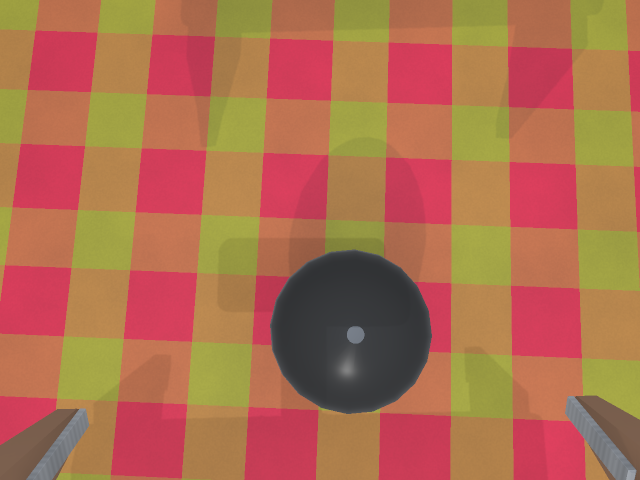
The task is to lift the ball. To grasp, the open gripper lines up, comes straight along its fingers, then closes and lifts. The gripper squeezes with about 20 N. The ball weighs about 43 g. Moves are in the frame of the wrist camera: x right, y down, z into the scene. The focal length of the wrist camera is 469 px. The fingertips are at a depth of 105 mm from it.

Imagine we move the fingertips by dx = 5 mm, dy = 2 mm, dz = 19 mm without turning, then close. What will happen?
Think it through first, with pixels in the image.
Open fingertips: (142, 395) and (547, 385)
Their height above the table: 53 mm
Way in: clear.
Between the pads: nothing. They close 5 mm short of it.
Answer: The fingers miss it, and close on air.
